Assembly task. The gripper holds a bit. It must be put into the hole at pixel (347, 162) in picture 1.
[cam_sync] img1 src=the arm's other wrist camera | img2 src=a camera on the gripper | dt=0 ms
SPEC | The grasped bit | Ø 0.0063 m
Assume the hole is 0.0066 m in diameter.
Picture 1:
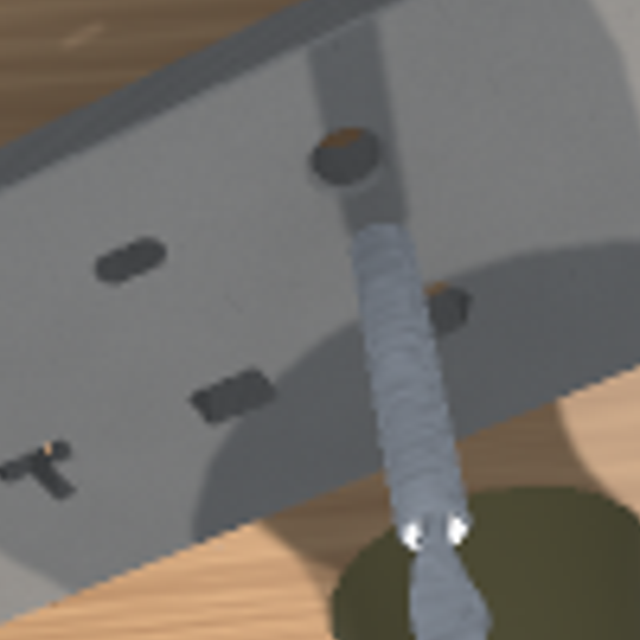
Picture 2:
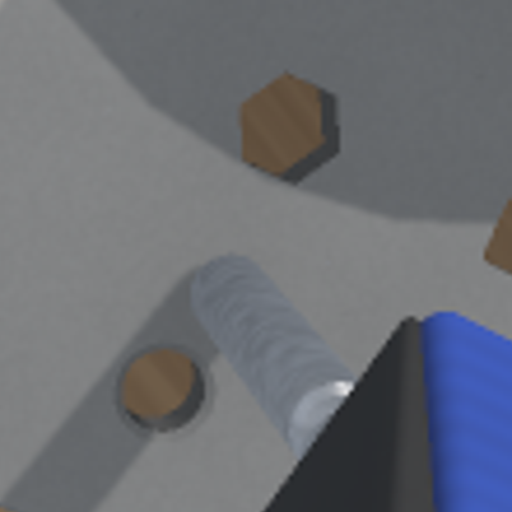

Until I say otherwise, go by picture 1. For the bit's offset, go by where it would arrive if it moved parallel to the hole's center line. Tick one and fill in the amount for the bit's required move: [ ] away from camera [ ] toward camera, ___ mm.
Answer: Toward camera, 9 mm
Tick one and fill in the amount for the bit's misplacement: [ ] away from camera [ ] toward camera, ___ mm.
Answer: Away from camera, 9 mm
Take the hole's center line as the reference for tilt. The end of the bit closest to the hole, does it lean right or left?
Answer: It leans right.
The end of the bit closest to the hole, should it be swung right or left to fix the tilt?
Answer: It should be swung left.
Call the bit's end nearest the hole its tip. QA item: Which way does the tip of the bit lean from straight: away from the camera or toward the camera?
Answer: The tip leans 3° away from the camera.
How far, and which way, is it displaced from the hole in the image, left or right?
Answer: 1 mm right
